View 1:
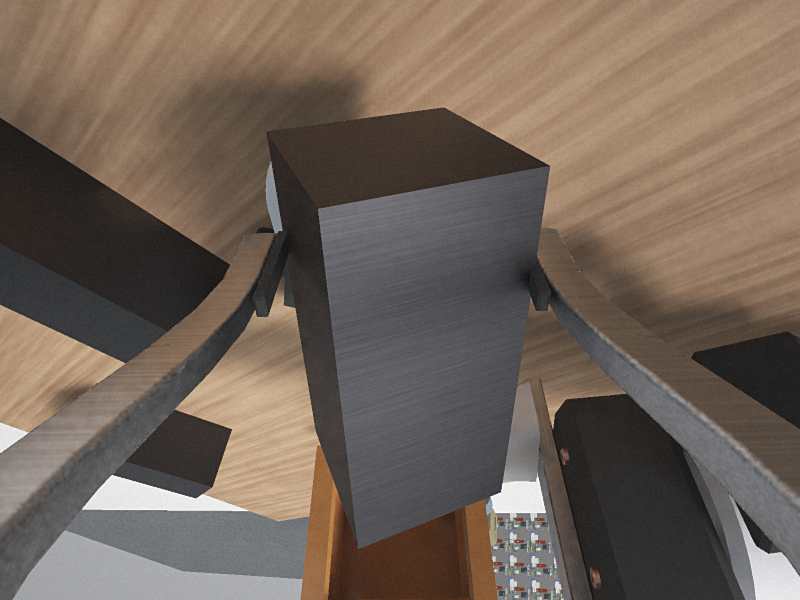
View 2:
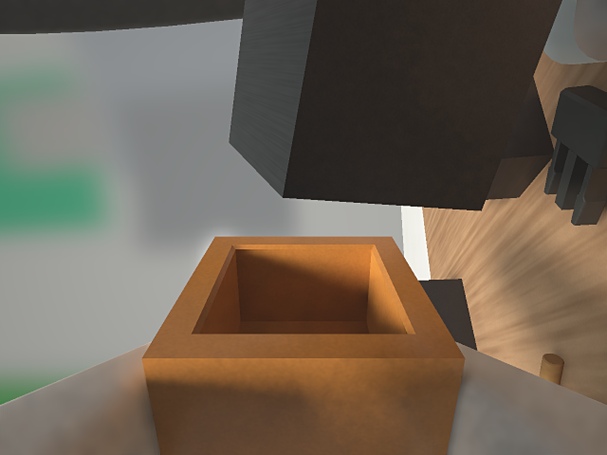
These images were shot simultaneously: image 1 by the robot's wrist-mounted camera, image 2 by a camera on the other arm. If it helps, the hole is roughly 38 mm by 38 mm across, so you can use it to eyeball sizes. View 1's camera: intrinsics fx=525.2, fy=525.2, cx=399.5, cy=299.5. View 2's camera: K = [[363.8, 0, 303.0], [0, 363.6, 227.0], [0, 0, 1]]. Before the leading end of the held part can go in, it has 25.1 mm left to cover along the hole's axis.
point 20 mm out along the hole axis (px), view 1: (396, 495)
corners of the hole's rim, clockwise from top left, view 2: (235, 246), (371, 246), (408, 330), (198, 330)
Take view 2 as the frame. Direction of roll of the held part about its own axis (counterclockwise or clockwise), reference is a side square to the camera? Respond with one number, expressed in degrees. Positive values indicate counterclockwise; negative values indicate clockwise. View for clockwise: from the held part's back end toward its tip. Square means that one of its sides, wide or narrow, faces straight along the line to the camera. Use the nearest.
30.0
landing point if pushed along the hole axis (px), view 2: (336, 283)
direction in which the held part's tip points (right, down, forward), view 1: [0.02, 0.82, 0.57]
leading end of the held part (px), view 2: (340, 172)
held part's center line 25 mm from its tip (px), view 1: (400, 392)
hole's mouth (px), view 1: (398, 525)
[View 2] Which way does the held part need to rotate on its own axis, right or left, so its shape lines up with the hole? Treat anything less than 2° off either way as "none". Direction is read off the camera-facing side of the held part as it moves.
left
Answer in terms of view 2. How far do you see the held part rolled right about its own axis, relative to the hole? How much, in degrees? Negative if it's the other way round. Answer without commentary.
21.8
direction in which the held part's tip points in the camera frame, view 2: [-0.19, 0.92, 0.35]
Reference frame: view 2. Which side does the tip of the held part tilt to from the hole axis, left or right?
left
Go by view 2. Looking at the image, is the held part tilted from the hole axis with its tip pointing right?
no
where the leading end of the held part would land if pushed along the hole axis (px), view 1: (403, 499)
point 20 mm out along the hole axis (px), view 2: (303, 195)
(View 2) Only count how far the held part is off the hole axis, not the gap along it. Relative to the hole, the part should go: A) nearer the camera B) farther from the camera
B
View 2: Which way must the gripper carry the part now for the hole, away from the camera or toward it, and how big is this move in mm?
Away from the camera, 1.5 mm.
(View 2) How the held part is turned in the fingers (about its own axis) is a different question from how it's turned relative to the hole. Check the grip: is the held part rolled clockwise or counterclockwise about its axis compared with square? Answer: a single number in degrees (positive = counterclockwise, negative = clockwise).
21.8
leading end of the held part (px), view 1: (402, 459)
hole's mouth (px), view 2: (303, 279)
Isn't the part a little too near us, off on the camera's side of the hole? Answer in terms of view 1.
No
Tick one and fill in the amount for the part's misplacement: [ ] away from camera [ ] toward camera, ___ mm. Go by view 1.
Away from camera, 7.4 mm
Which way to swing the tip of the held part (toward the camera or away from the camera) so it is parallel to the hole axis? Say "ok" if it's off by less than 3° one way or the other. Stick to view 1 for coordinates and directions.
away
